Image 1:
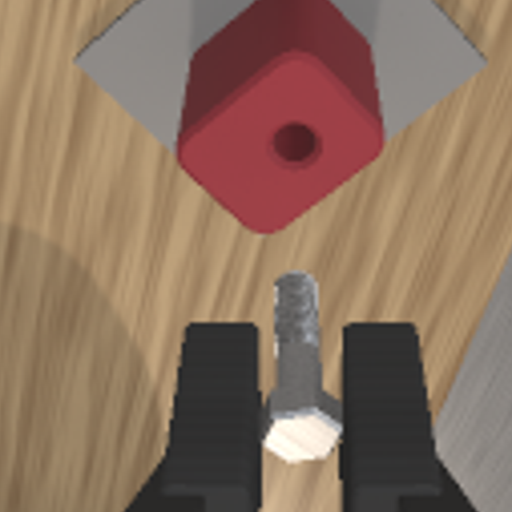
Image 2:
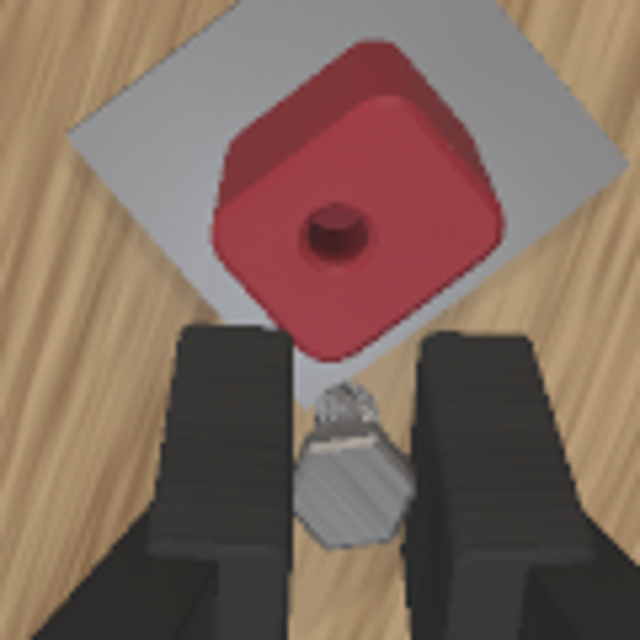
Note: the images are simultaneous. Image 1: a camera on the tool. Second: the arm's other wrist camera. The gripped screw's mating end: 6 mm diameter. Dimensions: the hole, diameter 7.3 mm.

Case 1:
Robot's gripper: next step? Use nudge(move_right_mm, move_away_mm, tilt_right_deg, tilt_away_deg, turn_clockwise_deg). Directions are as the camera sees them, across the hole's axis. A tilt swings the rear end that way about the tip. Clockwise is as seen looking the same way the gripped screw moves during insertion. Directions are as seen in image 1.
nudge(0.1, 2.5, -1, -9, 0)

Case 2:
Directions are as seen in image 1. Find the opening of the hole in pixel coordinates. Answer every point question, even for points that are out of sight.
[294, 145]

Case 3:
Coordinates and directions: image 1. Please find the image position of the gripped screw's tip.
[295, 285]

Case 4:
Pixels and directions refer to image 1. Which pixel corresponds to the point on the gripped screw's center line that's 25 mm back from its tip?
[300, 429]

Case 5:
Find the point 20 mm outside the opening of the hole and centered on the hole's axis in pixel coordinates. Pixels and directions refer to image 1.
[295, 207]

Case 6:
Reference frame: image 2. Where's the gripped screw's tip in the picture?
[346, 410]

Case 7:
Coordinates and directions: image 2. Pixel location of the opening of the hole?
[337, 240]

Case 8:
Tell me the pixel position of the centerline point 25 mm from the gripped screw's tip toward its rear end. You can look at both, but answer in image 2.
[351, 490]

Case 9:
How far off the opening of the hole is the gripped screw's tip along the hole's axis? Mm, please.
44.6 mm

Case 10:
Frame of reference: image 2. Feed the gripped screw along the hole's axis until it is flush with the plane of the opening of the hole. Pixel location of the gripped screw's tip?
[337, 259]

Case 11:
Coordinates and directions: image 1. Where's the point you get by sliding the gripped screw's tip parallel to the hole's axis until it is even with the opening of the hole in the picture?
[294, 132]

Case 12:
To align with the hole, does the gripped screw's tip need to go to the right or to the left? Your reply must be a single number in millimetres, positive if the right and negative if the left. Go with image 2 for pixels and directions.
+0.2
